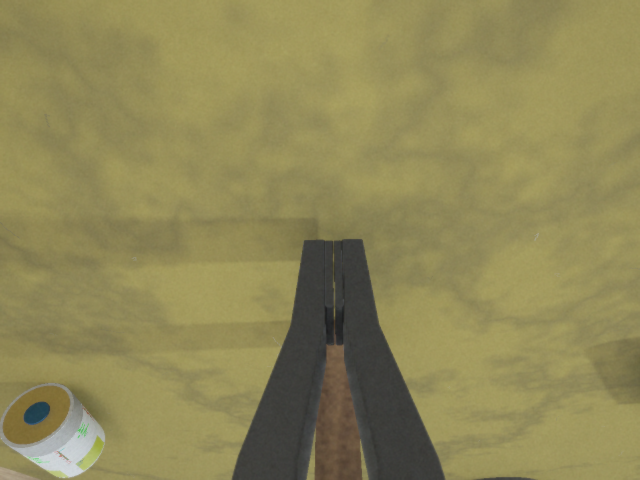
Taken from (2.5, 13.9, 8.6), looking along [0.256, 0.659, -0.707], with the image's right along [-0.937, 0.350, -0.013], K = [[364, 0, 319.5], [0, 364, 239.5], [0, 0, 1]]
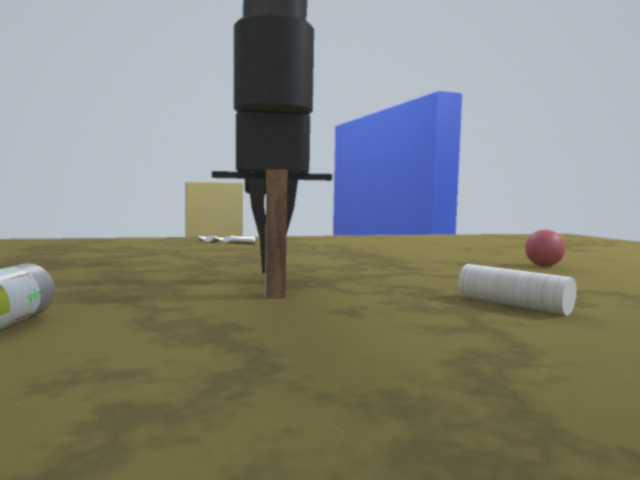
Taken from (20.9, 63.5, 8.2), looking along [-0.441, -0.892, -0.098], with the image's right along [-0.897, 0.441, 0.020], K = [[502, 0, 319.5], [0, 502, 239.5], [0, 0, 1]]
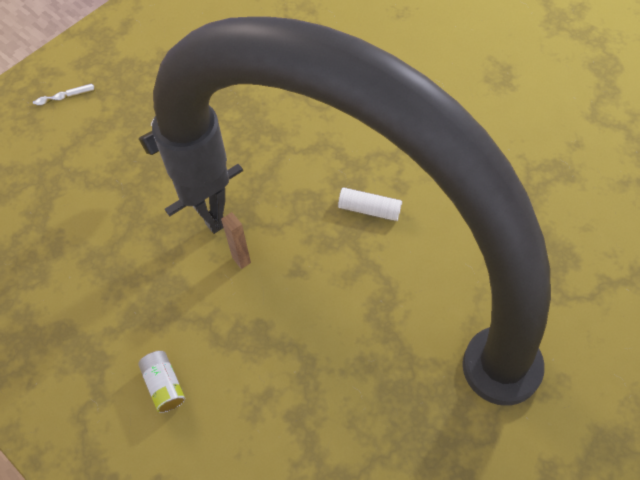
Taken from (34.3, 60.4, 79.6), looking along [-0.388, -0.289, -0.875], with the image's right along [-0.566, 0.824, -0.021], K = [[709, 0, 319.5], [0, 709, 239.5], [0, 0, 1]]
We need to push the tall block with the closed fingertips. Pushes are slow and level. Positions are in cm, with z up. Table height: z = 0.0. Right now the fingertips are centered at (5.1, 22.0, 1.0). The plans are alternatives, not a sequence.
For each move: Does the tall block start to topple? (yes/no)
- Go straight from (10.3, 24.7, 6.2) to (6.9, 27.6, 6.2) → yes
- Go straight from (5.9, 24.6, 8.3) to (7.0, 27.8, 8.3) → yes
